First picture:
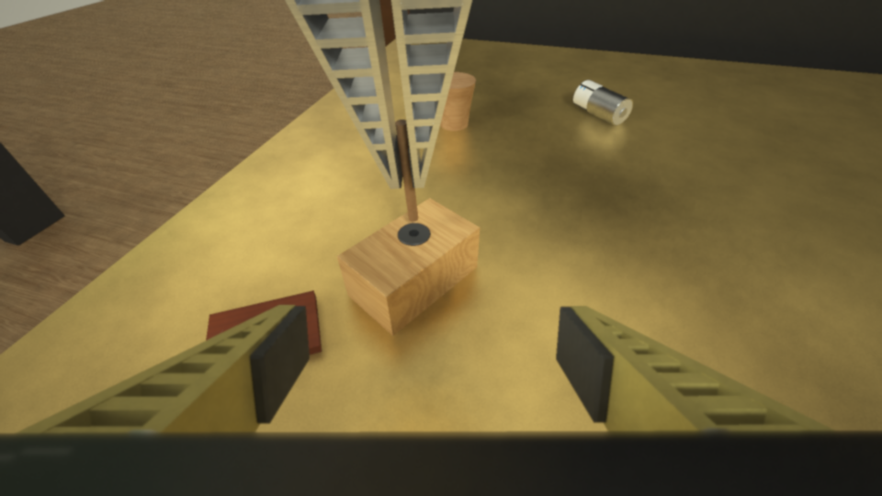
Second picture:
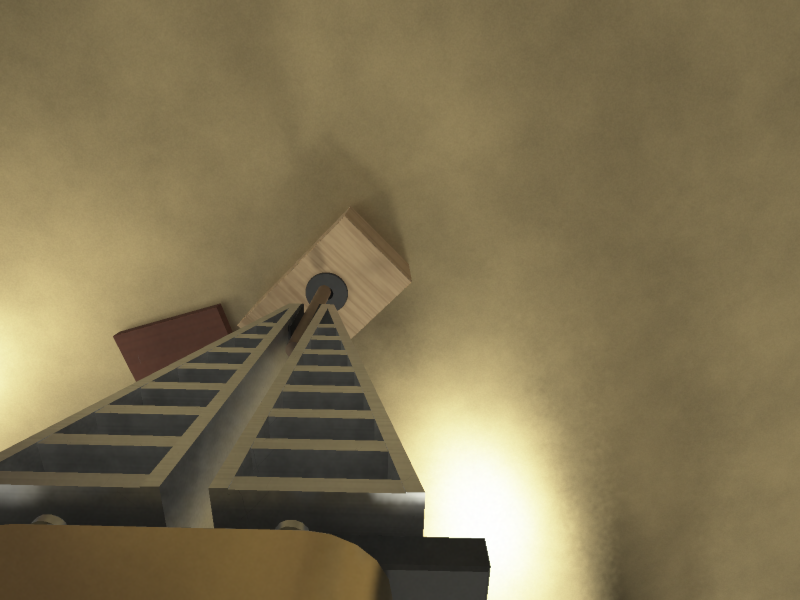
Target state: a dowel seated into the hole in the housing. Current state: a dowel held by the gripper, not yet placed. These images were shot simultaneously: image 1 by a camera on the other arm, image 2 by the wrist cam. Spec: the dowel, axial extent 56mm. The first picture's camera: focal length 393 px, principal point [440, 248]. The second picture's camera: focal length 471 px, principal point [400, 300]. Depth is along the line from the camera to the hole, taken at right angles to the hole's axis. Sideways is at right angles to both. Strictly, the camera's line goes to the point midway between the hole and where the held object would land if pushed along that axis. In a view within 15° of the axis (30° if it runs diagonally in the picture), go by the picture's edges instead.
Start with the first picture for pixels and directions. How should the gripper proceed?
Shift the dowel 3 mm closer to the camera. Then push it straight in.
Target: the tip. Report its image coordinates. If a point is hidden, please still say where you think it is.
[413, 218]
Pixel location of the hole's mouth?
[413, 233]
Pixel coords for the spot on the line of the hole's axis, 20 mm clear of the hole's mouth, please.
[411, 204]
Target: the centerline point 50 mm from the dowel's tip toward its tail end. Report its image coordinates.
[402, 135]
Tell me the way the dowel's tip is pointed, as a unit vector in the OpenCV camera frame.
[0.04, 0.70, 0.71]
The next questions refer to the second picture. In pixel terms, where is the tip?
[324, 291]
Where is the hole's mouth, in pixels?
[326, 293]
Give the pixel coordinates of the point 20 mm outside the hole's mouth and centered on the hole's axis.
[320, 308]
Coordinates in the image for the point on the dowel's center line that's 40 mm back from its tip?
[305, 329]
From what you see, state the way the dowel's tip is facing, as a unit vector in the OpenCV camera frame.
[0.01, -0.33, 0.94]
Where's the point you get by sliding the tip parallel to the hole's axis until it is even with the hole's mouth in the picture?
[326, 286]
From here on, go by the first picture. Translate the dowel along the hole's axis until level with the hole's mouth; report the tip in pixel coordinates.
[414, 229]
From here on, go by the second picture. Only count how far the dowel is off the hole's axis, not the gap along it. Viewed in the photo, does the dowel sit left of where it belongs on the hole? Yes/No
Yes
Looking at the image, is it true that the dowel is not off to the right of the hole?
Yes
